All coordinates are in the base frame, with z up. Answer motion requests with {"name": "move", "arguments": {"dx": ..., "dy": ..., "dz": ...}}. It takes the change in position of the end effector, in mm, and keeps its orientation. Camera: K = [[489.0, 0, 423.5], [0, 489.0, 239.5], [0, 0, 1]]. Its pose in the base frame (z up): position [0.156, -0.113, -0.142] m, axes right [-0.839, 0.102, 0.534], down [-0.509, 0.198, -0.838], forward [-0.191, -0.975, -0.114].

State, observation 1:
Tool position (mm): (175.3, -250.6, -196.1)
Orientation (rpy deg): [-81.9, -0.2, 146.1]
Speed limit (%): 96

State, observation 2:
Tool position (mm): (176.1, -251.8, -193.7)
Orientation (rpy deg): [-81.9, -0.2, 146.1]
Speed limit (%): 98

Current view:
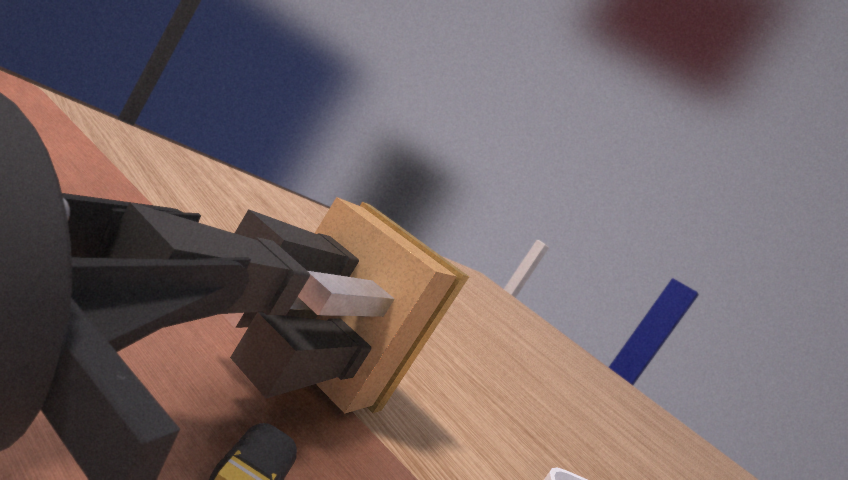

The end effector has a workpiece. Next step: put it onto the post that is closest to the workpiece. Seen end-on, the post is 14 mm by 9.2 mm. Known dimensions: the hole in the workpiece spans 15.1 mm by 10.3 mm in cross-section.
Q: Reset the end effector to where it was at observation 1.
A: {"name": "move", "arguments": {"dx": -0.8, "dy": 1.2, "dz": -2.4}}
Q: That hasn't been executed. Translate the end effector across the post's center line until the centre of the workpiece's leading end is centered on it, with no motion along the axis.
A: {"name": "move", "arguments": {"dx": -5.1, "dy": 3.9, "dz": -0.9}}
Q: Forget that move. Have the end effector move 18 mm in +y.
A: {"name": "move", "arguments": {"dx": 0.0, "dy": 18.0, "dz": 0.0}}
